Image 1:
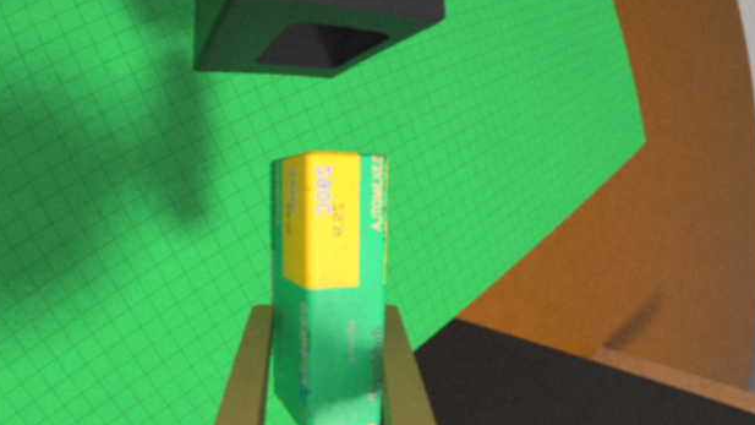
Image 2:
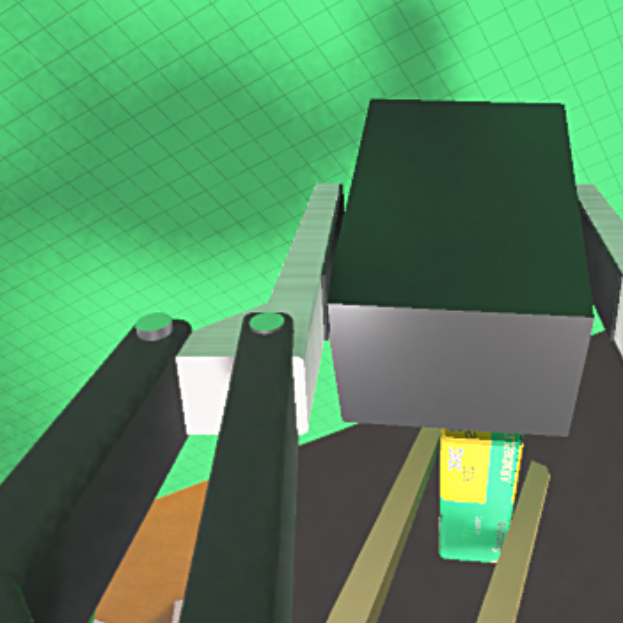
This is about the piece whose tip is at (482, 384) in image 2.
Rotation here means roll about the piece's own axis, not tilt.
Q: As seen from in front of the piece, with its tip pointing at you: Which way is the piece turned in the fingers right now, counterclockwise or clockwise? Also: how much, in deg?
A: Counterclockwise, 21°
